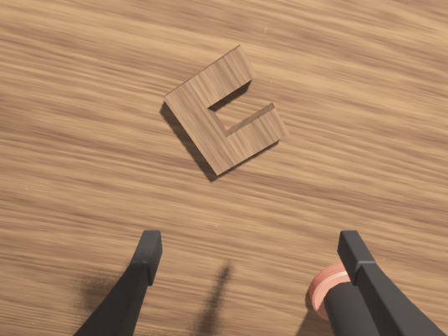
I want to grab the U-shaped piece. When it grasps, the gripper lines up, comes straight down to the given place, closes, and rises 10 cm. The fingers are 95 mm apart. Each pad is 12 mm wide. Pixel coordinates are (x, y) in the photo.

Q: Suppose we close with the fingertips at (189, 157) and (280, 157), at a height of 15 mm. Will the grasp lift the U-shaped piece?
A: No.
